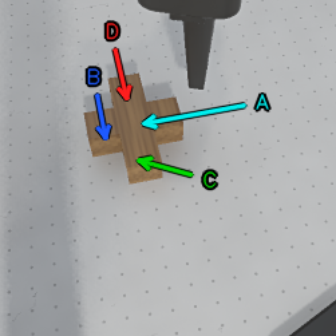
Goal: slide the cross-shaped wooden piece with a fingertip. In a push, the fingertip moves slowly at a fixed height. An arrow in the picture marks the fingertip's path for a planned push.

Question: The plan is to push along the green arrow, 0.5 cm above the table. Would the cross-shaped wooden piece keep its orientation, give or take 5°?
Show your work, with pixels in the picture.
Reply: The push goes from (191, 174) to (139, 160).
In the picture, it goes mostly left.
The center of mass is at (134, 126). Projected to the push's height, it's at (134, 131).
The push's line passes below the center of mass.
Pushing left, below the center of mass, turns it clockwise.
Answer: No
